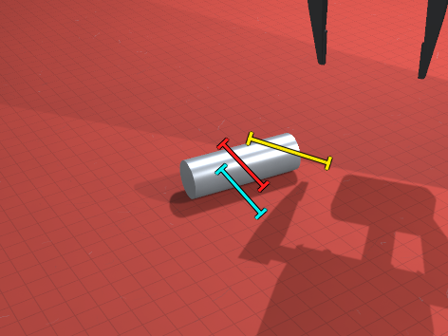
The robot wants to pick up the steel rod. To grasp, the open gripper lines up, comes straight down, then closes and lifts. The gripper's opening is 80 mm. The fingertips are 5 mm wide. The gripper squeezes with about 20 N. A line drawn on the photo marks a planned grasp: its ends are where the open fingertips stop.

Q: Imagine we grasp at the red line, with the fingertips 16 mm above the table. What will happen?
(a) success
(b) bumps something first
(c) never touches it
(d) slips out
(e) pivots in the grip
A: a
